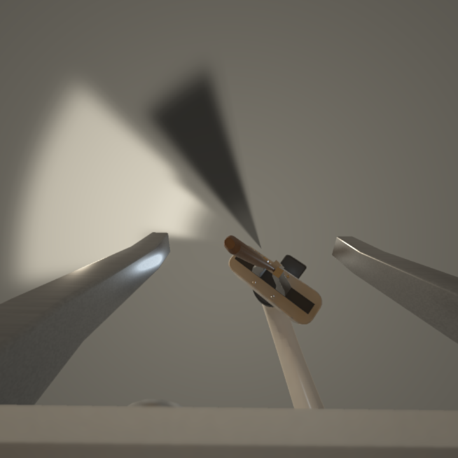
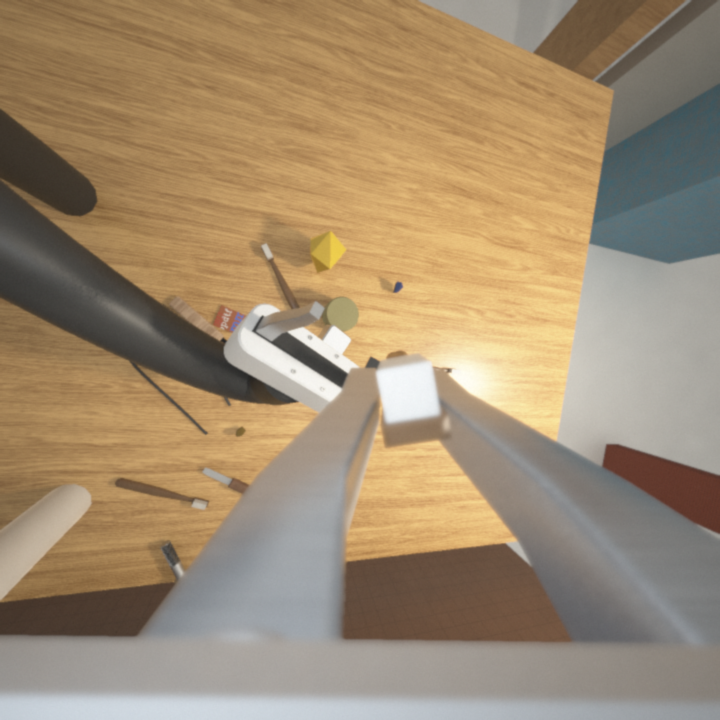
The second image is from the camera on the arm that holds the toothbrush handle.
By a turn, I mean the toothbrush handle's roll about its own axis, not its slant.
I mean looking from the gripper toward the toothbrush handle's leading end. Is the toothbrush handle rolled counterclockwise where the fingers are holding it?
Yes
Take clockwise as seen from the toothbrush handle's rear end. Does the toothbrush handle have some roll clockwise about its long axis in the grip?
No
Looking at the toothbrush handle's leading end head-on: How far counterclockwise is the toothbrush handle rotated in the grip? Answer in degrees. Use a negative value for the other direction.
-13
